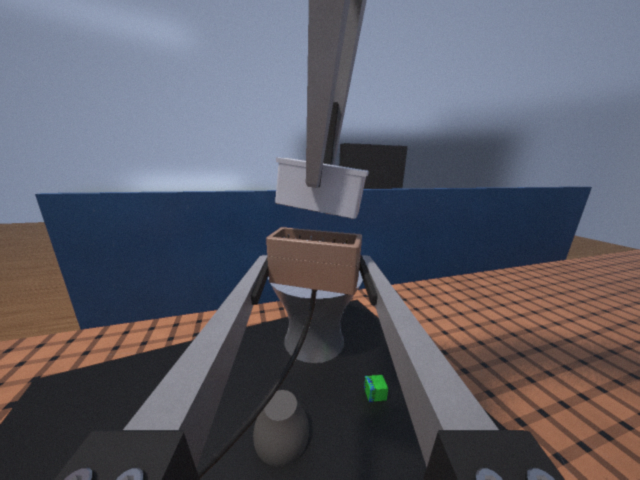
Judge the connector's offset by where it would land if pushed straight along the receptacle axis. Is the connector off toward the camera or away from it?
away
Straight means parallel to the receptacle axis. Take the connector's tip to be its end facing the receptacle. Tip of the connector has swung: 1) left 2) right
1
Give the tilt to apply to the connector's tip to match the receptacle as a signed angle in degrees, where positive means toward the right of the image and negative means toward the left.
+7°
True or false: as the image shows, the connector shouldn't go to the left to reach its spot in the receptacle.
False
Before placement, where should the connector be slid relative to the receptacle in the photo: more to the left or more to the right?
It should be slid more to the left.
